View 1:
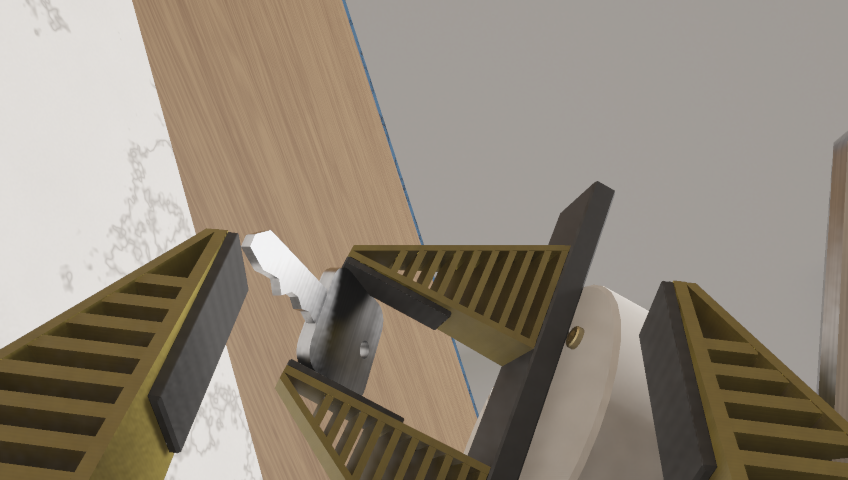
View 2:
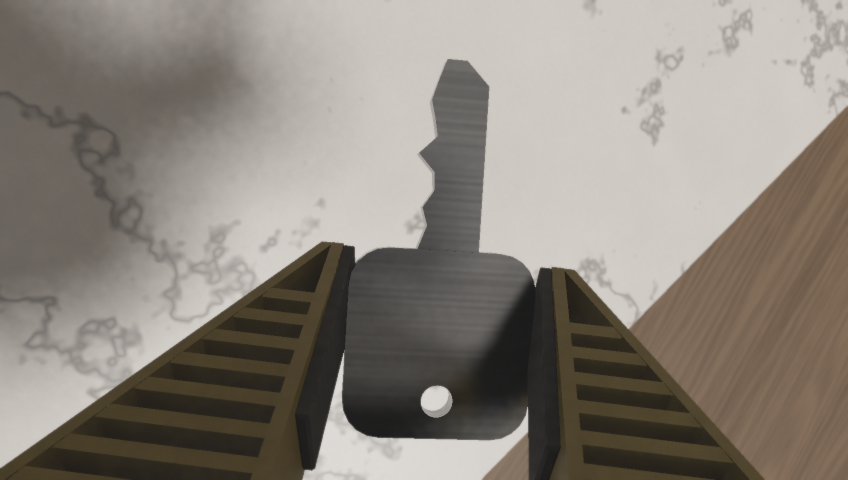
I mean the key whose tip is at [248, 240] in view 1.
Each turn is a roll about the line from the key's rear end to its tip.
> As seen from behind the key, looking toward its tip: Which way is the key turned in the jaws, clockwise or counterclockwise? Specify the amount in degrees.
10° clockwise

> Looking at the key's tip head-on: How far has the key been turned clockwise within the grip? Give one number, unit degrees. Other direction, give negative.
-10

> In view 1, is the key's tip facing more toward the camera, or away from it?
toward

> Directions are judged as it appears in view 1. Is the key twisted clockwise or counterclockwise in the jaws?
counterclockwise

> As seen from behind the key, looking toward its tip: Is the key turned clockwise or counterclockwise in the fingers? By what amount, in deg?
10° clockwise
